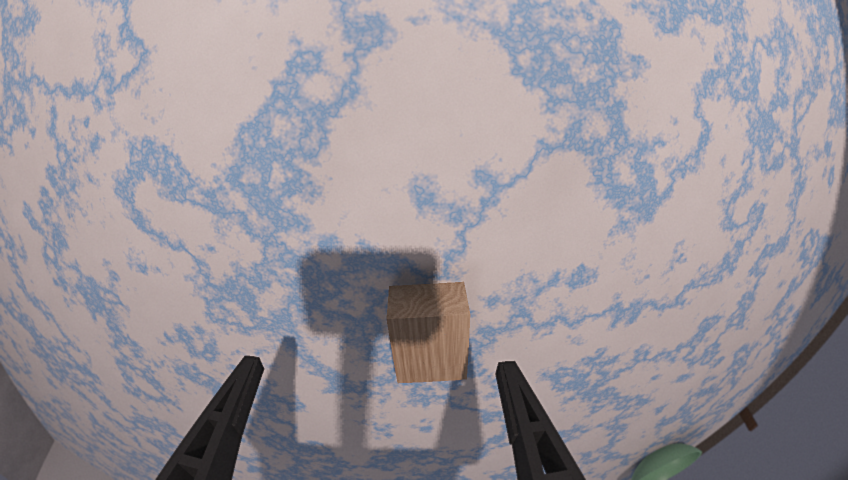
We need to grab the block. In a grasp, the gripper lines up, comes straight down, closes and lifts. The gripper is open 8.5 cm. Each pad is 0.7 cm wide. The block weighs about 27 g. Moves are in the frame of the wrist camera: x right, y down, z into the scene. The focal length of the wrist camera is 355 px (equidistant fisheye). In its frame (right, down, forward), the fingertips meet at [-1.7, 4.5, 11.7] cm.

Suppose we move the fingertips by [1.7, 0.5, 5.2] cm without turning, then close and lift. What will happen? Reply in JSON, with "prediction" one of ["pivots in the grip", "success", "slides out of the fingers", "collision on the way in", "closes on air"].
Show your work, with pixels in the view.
Open fingertips: [337, 340] and [508, 339]
Their height above the table: 2.1 cm
Way in: clear.
The fingers overlap it by 0.3 cm from their tips.
Width at the pads: 3.7 cm
Once gripped, the pads press on it about 5° from head-on.
Weight: about 27 g
Center of mass: [429, 335], 0.5 cm horizontally from the middle of where it's gripped
The pads can hold that.
Answer: {"prediction": "success"}
